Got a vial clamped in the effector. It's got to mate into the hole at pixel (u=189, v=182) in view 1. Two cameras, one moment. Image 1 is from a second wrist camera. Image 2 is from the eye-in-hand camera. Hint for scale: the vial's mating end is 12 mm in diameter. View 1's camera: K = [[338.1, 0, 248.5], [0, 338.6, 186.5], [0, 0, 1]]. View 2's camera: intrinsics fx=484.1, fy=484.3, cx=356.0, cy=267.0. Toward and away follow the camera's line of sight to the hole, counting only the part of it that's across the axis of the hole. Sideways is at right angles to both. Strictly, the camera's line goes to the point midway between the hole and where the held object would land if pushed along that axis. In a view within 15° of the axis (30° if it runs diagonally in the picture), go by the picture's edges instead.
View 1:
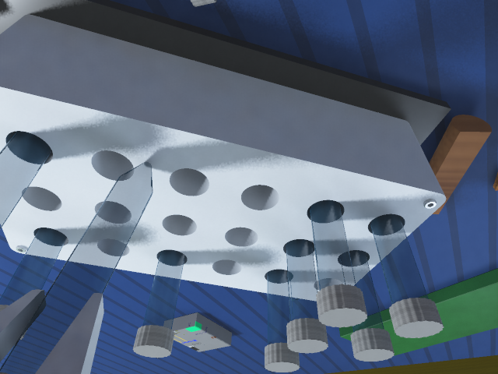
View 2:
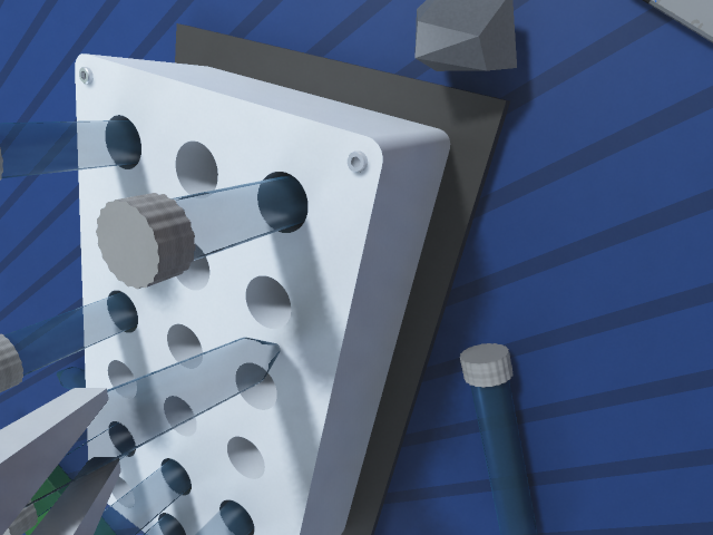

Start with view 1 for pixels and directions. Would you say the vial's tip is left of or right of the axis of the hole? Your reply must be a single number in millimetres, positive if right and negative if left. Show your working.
Tip at [147, 165], hole at [189, 182]
Gap along the axis ≈ 0.4 mm
Pushed straight in, it lands at [147, 164]
Its miss has a component of 45.1 px left
Scale that way ≈ 2.84 px/mm
Offset = 45.1 / 2.84 = 15.9 mm
Final answer: -15.9

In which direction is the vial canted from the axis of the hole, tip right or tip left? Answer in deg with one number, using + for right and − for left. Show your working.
Tip at [147, 165]
50 mm back along its center line: [72, 298]
If it were straight, that would be at [100, 301]
The difference has a component of 28.5 px left
At about 4.24 px/mm, that's 28.5 / 4.24 = 6.7 mm
Its tail end leans asin(6.7 / 50) = 8° that way, so its tip points right
Final answer: 8

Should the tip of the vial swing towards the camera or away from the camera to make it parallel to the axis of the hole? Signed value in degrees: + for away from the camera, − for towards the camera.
3

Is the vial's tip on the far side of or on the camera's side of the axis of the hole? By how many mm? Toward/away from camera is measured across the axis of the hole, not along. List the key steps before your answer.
View 1: tip at [147, 165], hole at [189, 182]
View 2: tip at [275, 348], hole at [255, 386]
Let g be the gap along the axis, d the offset away from view 1's camera, and s the offset to the right in view 1
s ≈ -15.9 mm
In view 1 it looks -3.2 mm out along the axis: 0.73 g + 0.68 d + 0.06 s = -3.2
In view 2 it looks -4.8 mm across the axis (down is positive): -0.86 d + 0.51 s = -4.8
Solving: g = 0.5 mm, d = -3.8 mm
Final answer: Camera's side, 3.8 mm
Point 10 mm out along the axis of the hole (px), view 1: [185, 203]
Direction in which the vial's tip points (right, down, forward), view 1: [0.17, -0.72, 0.68]
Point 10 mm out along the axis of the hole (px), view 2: [231, 404]
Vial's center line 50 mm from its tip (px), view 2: [101, 428]
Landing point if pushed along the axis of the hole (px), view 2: [276, 348]

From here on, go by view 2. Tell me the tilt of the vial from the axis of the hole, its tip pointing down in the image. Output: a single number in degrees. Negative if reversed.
7
